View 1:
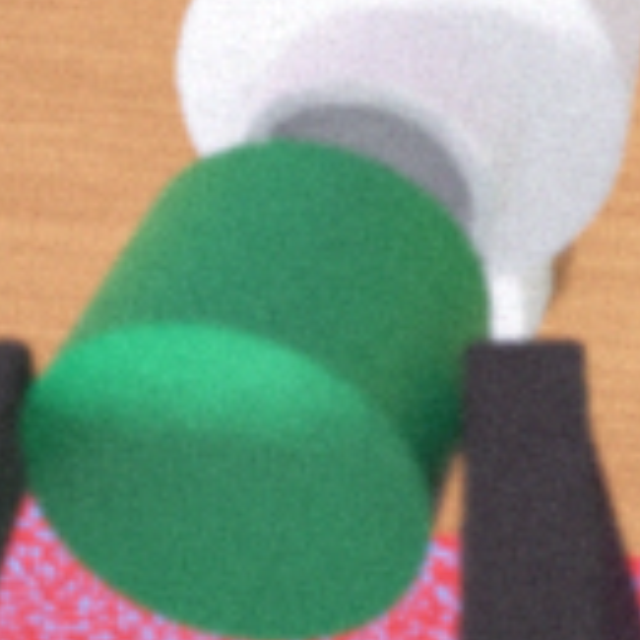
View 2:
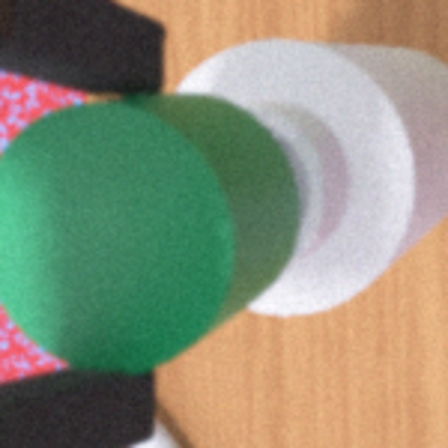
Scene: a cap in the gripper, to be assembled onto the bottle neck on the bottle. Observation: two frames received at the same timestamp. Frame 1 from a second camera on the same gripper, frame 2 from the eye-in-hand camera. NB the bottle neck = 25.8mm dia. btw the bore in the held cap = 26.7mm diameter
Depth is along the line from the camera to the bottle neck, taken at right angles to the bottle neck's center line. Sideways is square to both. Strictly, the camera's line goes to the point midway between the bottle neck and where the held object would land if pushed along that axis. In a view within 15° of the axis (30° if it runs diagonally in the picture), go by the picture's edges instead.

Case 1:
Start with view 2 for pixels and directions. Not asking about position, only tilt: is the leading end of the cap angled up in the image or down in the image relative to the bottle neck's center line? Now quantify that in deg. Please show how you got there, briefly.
Leading end at [191, 206]
20 mm back along its center line: [119, 234]
If it were straight, that would be at [118, 230]
The difference has a component of 3.6 px down in the image
At about 8.88 px/mm, that's 3.6 / 8.88 = 0.4 mm
Its rear end leans asin(0.4 / 20) = 1° that way, so its leading end points up in the image
=> up, 1°
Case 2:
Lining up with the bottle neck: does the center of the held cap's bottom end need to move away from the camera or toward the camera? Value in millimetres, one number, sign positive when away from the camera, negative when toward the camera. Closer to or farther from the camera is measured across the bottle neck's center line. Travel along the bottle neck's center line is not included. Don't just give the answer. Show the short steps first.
View 2: leading end at [191, 206], bottle neck at [240, 191]
View 1: leading end at [314, 293], bottle neck at [359, 203]
Let g be the gap along the axis, d the offset away from view 2's camera, and s the offset downward in view 2
s ≈ -0.2 mm
In view 2 it looks 6.7 mm out along the axis: 0.38 g + 0.93 d = 6.7
In view 1 it looks 8.3 mm out along the axis: 0.6 g - 0.62 d + 0.5 s = 8.3
Solving: g = 15.1 mm, d = 1.0 mm
=> -1.0
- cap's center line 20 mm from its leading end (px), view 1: [239, 458]
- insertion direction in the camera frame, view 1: [0.17, -0.53, 0.83]
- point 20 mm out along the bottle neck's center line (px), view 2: [183, 211]
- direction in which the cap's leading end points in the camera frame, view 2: [0.22, -0.13, 0.97]
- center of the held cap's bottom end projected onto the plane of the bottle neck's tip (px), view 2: [233, 192]
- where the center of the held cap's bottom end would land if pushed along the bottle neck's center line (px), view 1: [357, 193]
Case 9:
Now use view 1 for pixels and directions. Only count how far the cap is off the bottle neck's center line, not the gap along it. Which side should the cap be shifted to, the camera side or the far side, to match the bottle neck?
The far side, 1.0 mm.
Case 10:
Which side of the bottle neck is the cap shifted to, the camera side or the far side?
The camera side, 1.0 mm.
